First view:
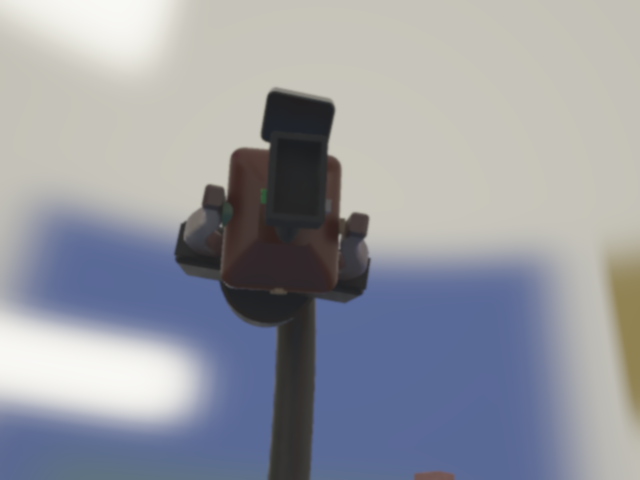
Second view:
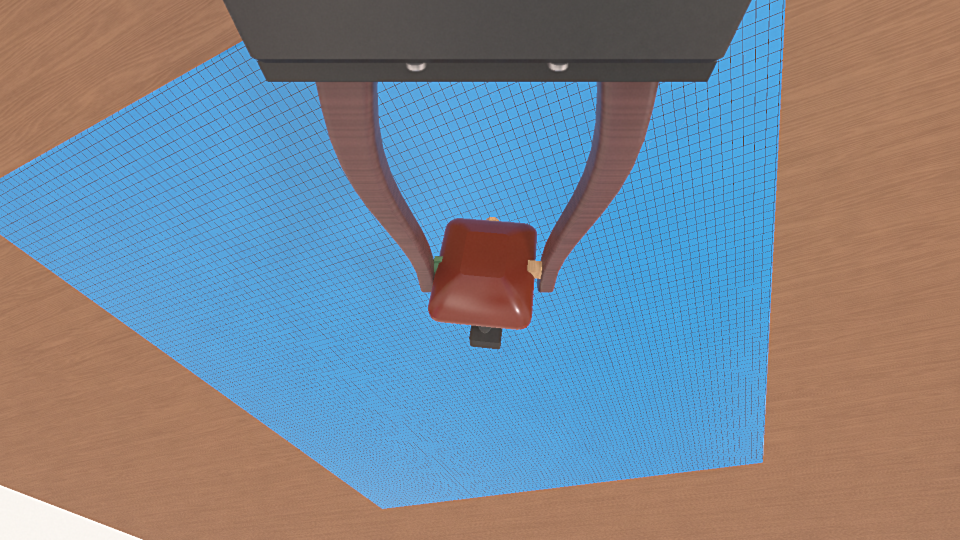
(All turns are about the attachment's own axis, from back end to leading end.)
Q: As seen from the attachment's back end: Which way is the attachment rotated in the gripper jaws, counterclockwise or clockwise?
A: clockwise

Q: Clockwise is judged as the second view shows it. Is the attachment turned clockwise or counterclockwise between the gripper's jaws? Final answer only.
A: clockwise
